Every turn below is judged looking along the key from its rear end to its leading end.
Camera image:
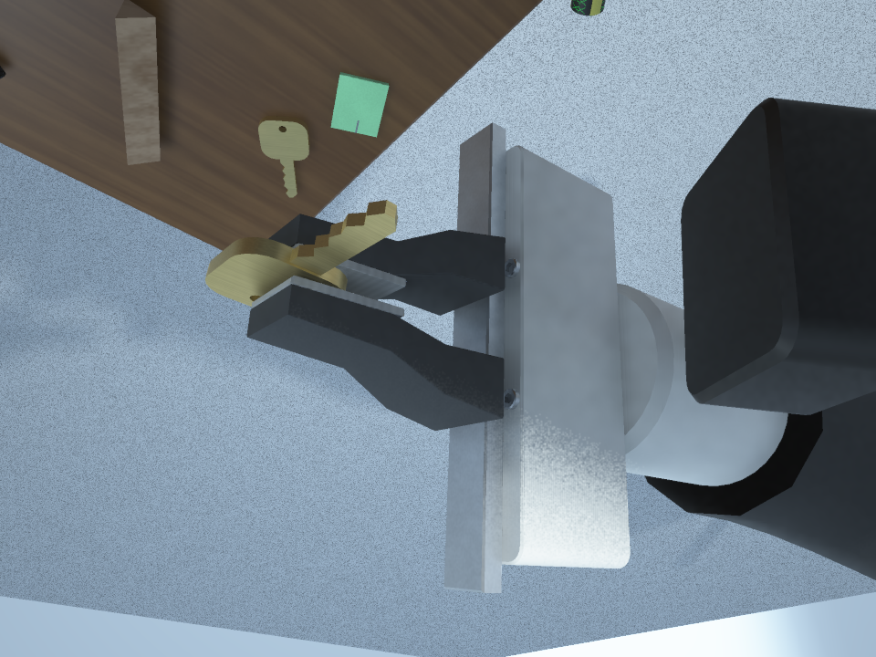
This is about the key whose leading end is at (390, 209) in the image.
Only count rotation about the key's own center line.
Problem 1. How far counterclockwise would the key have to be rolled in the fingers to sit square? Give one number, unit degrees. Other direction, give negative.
-5
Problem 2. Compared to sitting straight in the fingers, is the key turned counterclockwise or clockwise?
counterclockwise
